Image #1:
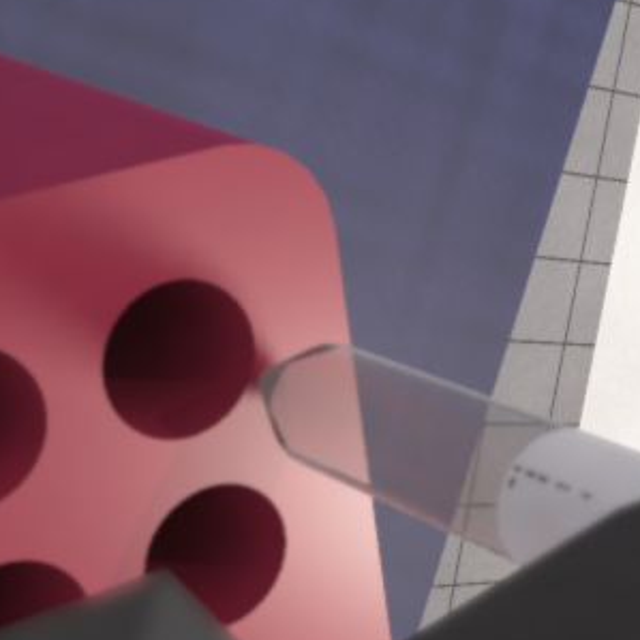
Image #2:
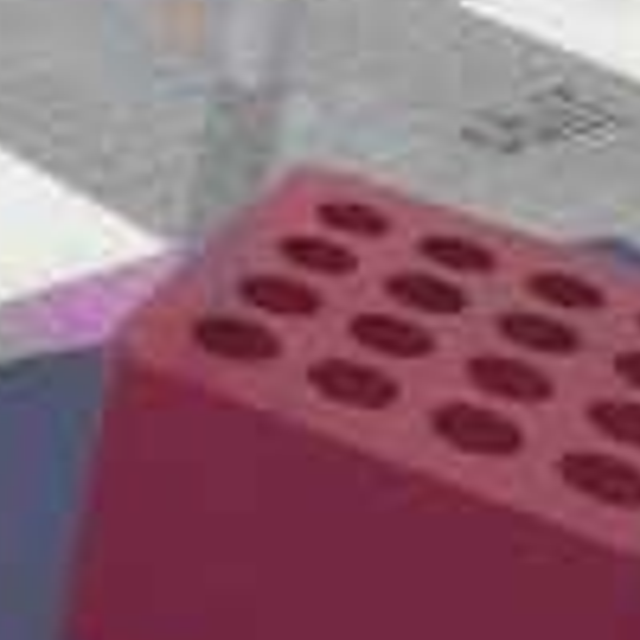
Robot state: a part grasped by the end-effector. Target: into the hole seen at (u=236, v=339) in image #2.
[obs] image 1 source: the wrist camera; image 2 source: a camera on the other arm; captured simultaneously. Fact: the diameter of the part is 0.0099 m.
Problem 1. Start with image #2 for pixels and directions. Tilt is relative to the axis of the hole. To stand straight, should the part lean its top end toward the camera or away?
away

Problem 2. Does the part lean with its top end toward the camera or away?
toward

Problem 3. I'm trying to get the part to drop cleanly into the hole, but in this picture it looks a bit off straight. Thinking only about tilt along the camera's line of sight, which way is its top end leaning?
Toward the camera

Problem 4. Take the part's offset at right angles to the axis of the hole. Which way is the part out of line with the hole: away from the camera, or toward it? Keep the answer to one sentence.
It is out of line away from the camera.

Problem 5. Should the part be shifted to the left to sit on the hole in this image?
No

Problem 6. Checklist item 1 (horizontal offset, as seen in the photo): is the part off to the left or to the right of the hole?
Left
